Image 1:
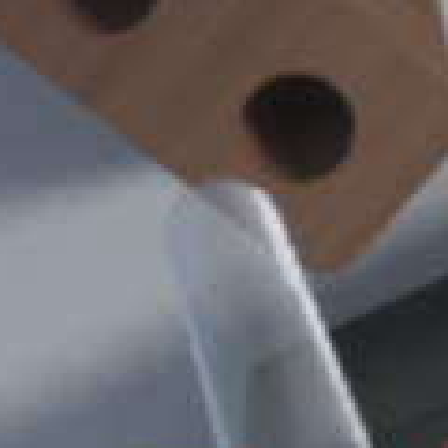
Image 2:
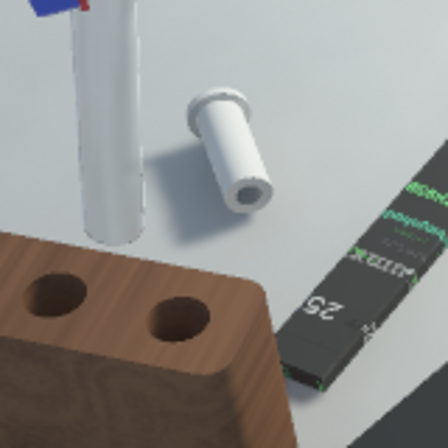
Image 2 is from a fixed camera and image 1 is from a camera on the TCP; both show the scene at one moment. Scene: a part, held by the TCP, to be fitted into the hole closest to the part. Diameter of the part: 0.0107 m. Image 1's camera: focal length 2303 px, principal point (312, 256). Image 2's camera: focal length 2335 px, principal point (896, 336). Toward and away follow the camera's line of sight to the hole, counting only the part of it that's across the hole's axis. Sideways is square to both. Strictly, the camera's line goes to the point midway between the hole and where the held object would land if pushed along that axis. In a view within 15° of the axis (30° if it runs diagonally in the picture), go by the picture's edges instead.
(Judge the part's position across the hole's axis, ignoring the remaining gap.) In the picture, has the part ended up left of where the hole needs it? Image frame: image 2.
Yes

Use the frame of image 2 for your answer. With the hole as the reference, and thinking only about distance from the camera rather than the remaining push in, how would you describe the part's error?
Closer to the camera than the target

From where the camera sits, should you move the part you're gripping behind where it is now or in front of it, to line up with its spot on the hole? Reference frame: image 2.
Behind

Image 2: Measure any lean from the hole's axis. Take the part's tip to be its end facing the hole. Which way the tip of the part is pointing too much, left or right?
It points too much to the left.
